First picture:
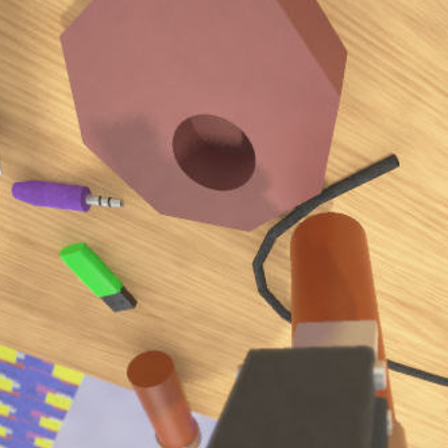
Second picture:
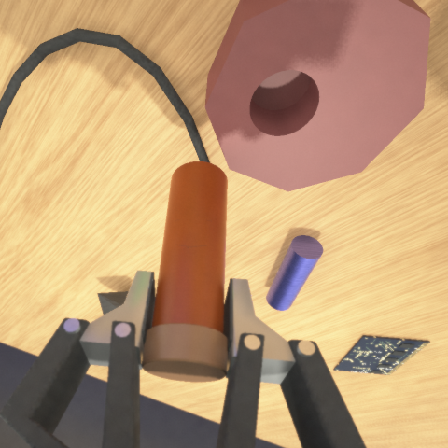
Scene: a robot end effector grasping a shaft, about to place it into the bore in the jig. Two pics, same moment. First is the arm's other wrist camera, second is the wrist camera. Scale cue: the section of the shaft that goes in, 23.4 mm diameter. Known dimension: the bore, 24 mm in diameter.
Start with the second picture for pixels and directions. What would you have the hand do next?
Tilt the shaft's tail end 8° closer to the camera, pivoting on its tip. Shift the shaft 32.5 mm right and 24.3 mm closer to the camera. Then guide it straight in.
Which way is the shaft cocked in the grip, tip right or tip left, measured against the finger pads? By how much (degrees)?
0°
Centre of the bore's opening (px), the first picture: [214, 154]
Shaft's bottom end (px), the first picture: [328, 244]
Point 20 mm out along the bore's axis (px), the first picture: [197, 198]
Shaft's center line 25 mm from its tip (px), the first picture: [333, 303]
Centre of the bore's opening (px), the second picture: [283, 105]
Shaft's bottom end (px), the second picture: [199, 182]
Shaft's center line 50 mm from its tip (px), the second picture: [190, 290]
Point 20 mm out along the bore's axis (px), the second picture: [289, 136]
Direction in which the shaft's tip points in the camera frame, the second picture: [0.10, -0.87, 0.48]
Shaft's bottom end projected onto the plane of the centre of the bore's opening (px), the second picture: [200, 169]
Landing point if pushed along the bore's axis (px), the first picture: [331, 225]
